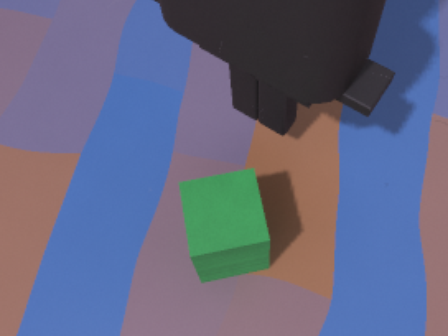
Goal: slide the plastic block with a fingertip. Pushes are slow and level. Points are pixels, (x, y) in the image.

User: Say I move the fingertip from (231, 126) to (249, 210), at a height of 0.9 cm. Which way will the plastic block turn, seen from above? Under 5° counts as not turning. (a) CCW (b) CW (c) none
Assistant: b
